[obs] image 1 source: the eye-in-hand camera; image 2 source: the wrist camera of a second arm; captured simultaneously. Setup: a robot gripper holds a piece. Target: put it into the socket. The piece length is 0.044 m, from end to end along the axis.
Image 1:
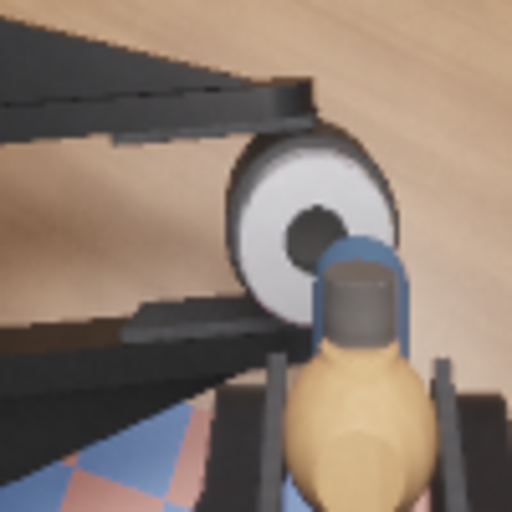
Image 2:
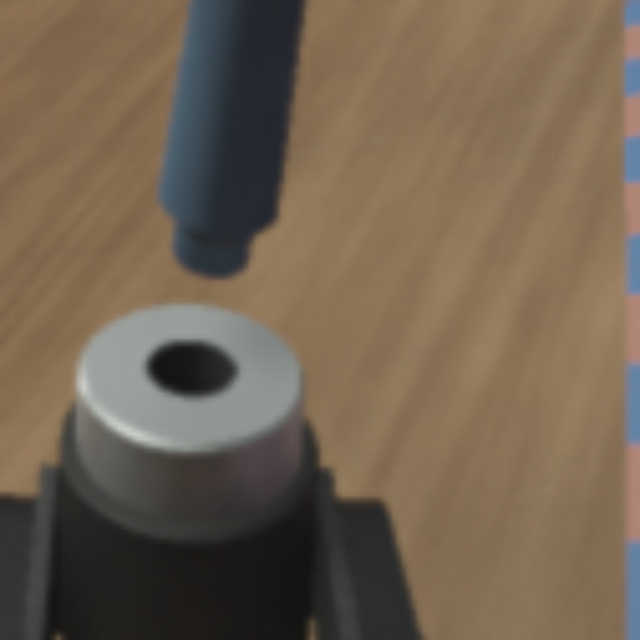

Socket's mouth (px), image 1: (316, 240)
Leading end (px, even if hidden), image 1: (361, 267)
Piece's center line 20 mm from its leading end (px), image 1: (360, 343)
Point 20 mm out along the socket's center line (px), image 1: (331, 286)
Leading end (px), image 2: (210, 254)
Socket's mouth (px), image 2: (191, 367)
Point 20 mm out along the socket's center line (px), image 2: (198, 141)
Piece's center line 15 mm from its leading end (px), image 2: (233, 98)
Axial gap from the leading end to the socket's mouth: 8 mm
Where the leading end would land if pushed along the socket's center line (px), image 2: (207, 336)
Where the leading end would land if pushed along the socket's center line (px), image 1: (353, 250)

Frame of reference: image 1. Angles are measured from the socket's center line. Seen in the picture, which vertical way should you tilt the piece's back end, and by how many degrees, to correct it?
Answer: Up, 5.6°

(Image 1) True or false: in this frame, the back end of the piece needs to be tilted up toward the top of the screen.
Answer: True

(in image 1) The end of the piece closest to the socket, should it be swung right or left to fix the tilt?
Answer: It should be swung left.

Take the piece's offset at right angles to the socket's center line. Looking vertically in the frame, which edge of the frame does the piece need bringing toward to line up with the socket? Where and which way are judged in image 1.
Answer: The top edge

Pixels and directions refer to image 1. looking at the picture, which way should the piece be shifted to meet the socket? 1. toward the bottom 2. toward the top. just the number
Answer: 2

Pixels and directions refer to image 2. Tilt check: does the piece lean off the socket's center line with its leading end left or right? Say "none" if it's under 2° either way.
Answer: Left
